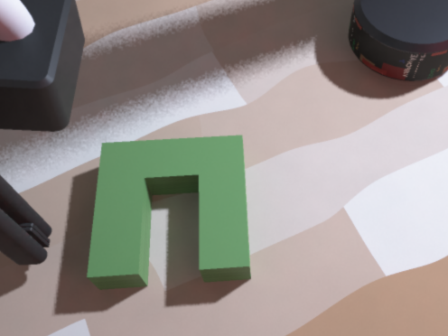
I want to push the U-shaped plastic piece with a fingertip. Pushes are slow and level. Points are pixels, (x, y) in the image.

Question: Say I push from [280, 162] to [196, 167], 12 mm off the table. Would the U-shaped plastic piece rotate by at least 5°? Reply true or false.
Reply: true

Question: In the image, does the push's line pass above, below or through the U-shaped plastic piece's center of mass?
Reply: Above it

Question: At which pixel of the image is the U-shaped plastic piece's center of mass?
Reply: [174, 202]

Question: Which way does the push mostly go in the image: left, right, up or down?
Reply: left
